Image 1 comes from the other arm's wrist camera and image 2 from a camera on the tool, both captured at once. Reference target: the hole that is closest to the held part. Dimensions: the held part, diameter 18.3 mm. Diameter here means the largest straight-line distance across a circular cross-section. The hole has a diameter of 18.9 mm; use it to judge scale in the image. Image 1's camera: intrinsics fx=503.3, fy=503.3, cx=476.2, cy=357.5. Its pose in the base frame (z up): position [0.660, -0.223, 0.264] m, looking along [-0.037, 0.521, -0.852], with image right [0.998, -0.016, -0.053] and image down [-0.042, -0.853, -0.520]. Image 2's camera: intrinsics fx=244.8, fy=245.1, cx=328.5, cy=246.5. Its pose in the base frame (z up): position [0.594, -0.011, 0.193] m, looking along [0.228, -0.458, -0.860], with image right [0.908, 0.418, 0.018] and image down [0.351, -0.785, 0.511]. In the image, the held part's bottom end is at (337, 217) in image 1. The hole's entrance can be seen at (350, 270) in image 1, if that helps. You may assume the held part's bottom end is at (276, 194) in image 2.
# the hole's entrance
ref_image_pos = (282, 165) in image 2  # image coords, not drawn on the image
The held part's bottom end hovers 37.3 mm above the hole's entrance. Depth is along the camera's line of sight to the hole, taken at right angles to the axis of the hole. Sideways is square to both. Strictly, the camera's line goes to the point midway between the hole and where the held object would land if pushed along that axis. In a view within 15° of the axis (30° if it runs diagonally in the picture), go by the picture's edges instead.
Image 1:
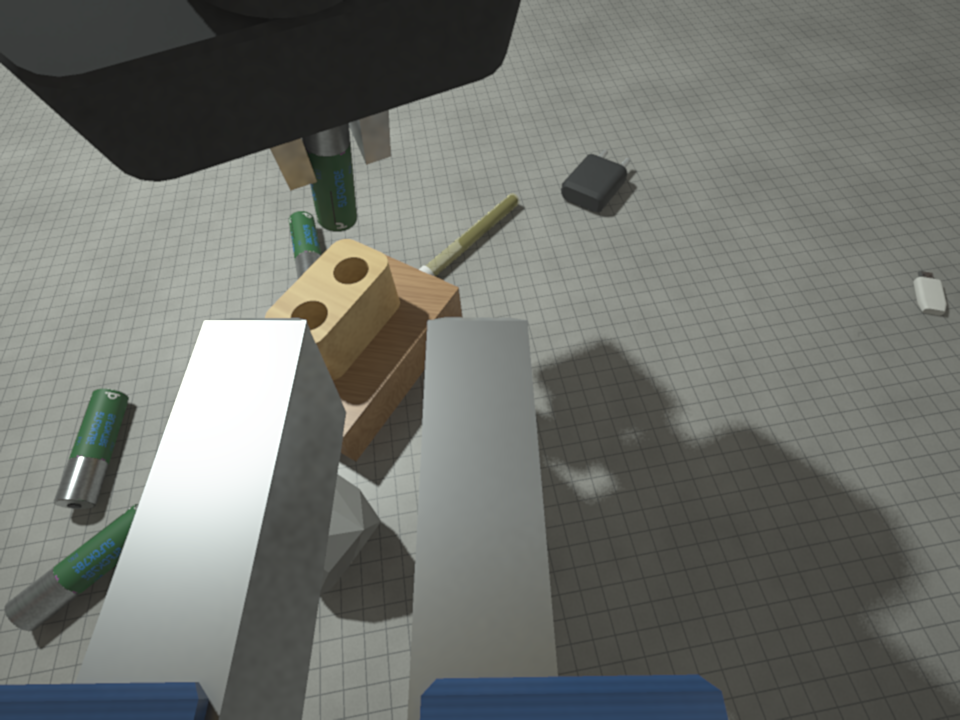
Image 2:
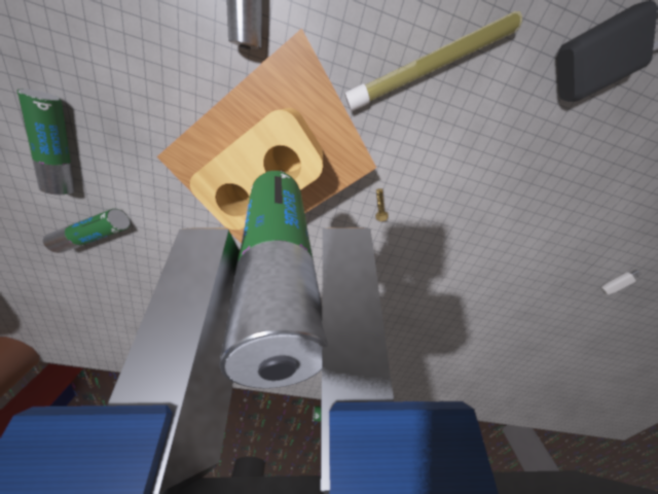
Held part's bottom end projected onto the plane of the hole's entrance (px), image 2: (288, 170)
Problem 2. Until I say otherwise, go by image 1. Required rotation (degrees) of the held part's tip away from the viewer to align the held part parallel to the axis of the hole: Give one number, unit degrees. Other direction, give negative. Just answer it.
-7
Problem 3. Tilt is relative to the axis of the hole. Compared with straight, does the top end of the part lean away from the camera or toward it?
toward
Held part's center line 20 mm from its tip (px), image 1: (332, 183)
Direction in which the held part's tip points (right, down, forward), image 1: [-0.14, 0.47, 0.87]
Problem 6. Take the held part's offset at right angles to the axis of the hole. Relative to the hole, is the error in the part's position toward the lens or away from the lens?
Toward the lens
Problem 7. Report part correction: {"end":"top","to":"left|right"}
{"end":"top","to":"left"}
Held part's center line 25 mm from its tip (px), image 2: (276, 231)
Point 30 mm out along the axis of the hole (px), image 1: (334, 228)
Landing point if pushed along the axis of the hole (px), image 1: (357, 271)
